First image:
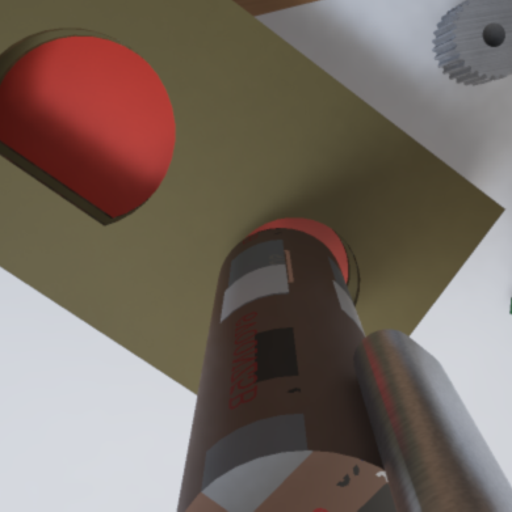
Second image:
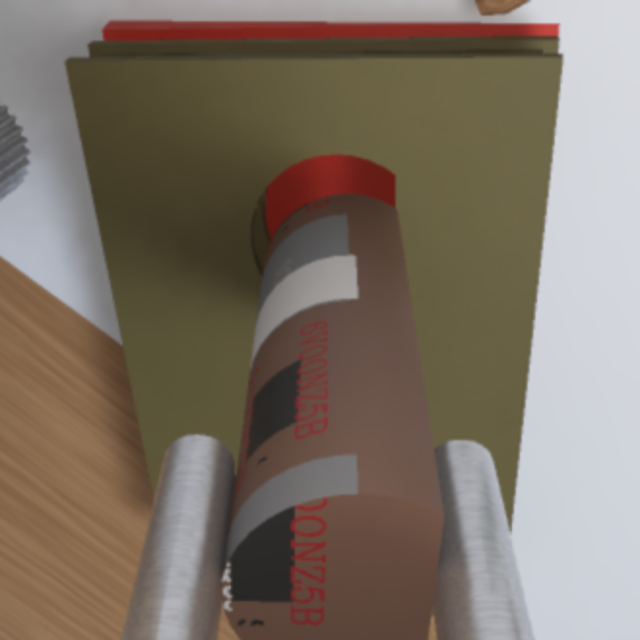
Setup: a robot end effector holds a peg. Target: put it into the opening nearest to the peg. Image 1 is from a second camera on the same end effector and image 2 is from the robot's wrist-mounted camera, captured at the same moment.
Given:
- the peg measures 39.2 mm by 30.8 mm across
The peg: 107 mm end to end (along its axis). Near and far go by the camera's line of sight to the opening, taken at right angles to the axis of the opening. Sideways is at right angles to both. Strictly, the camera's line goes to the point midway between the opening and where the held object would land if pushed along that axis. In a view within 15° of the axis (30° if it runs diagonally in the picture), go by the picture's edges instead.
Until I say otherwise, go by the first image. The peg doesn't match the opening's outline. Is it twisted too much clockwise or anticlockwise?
clockwise
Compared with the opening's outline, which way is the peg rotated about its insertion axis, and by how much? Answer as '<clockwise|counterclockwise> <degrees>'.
clockwise 4
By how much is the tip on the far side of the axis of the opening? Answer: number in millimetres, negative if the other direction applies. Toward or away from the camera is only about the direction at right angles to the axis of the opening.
-2.7
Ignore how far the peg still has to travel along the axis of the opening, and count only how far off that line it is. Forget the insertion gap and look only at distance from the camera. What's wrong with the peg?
Too close to the camera.
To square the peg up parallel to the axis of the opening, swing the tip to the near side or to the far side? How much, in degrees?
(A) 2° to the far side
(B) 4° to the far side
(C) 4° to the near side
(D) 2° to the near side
B
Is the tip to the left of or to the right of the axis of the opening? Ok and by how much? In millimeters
left, 4.1 mm
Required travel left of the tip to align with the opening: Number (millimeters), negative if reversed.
-4.1
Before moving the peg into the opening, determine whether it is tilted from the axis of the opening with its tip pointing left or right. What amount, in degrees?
right, 7°
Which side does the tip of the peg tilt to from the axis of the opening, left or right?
right
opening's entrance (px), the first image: (293, 284)
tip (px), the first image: (280, 288)
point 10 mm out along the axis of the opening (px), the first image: (297, 293)
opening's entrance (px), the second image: (339, 244)
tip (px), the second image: (346, 273)
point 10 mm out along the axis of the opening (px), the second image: (333, 263)
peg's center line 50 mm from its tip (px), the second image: (349, 386)
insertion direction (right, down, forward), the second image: [0.15, -0.61, 0.78]
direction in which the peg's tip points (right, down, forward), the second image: [0.01, -0.61, 0.79]
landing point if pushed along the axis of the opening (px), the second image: (349, 261)
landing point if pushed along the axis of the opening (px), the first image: (278, 282)
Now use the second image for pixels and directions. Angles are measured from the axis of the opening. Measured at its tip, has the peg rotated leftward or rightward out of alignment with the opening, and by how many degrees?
Leftward, 8°
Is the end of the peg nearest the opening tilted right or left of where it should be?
left
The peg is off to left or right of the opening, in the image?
Right
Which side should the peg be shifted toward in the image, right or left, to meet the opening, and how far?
Left, 3.4 mm
